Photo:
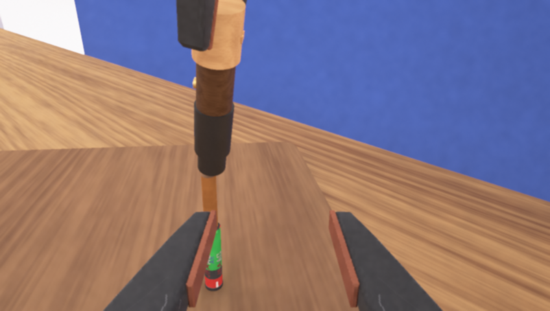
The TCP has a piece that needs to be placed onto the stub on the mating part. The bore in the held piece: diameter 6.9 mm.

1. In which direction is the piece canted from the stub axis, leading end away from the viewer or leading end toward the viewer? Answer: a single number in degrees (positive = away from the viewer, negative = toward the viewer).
20
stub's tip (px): x=208, y=174
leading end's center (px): x=211, y=166
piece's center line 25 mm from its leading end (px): x=213, y=122
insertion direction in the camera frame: [-0.03, 0.91, 0.42]
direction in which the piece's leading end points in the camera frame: [-0.15, 0.70, 0.69]
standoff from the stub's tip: 3.8 mm
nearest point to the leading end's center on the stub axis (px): x=208, y=166
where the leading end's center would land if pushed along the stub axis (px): x=212, y=173
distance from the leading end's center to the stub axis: 1.6 mm
